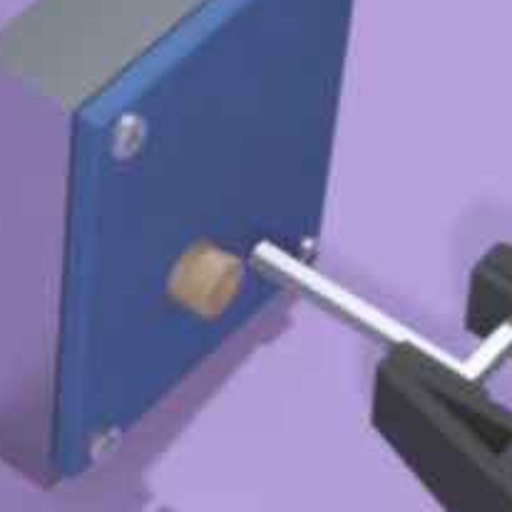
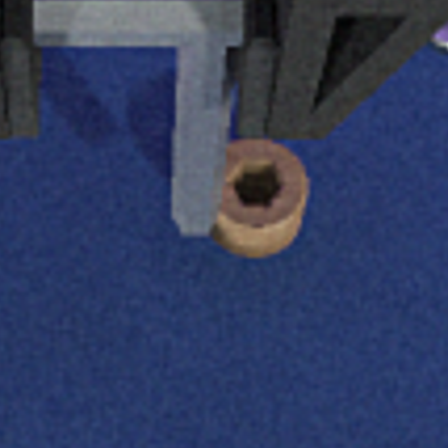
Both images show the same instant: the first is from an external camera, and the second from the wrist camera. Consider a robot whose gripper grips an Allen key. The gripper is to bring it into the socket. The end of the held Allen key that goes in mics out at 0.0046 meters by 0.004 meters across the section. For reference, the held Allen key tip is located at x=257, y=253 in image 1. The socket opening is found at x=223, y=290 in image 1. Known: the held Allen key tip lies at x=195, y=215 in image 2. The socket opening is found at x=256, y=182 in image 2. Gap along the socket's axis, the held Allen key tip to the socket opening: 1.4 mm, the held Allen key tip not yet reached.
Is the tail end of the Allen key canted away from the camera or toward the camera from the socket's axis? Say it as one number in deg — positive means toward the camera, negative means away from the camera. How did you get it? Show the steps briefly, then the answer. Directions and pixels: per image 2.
If it were straight, the Allen key would be seen about 23° from end-on
It's seen about 23° from end-on
Its tail end leans 23 - 23 = 0°
Answer: 0
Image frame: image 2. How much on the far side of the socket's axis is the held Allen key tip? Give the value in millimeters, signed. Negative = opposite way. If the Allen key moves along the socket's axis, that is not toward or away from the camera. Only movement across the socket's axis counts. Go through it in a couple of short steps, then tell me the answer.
Image 2: tip at x=195, y=215, socket at x=256, y=182
Image 1: tip at x=257, y=253, socket at x=223, y=290
Let g be the gap along the axis, d the offset away from image 2's camera, and s the offset to the right in image 2
s ≈ -5.4 mm
In image 2 it looks -3.9 mm out along the axis: 0.42 g + 0.91 d + 0.04 s = -3.9
In image 1 it looks 1.2 mm out along the axis: 0.93 g + 0.28 d - 0.23 s = 1.2
Solving: g = 1.4 mm, d = -4.7 mm
Answer: -4.7
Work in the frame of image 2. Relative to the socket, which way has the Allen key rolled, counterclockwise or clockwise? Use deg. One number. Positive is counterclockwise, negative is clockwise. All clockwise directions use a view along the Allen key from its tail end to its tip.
5
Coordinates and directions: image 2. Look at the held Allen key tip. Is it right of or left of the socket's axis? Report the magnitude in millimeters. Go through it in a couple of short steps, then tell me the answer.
Tip at x=195, y=215, socket at x=256, y=182
Gap along the axis ≈ 1.4 mm
Pushed straight in, it lands at x=194, y=221
Its miss has a component of 56.5 px left
Scale that way ≈ 10.38 px/mm
Offset = 56.5 / 10.38 = 5.4 mm
Answer: 5.4 mm left
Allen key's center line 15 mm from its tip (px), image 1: x=338, y=304
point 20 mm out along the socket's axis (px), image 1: x=331, y=358
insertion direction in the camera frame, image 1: [-0.73, -0.53, 0.43]
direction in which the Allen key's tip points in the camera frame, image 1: [-0.73, -0.53, 0.43]
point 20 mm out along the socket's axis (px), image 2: x=270, y=86
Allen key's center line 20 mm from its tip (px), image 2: x=202, y=121
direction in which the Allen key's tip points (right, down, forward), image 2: [0.00, 0.49, 0.87]
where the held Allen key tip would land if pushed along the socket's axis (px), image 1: x=249, y=248
